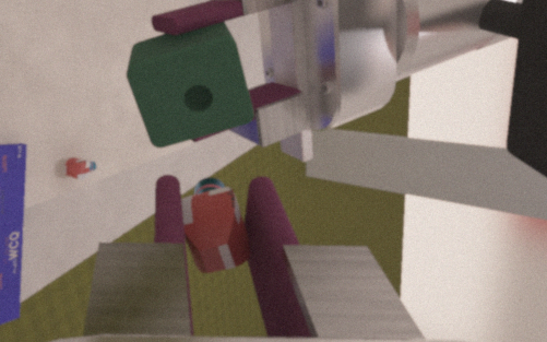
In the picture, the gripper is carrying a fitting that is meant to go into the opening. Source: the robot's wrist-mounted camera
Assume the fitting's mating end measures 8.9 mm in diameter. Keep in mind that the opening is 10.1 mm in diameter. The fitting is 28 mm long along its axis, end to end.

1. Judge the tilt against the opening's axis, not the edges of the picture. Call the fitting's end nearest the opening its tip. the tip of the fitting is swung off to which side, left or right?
right
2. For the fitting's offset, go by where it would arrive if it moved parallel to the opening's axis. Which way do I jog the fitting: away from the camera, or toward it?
toward
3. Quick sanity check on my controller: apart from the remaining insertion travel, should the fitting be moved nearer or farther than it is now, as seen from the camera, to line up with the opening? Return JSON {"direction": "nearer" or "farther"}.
{"direction": "nearer"}
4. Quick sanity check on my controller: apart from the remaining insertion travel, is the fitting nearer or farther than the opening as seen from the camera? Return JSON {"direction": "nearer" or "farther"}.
{"direction": "farther"}
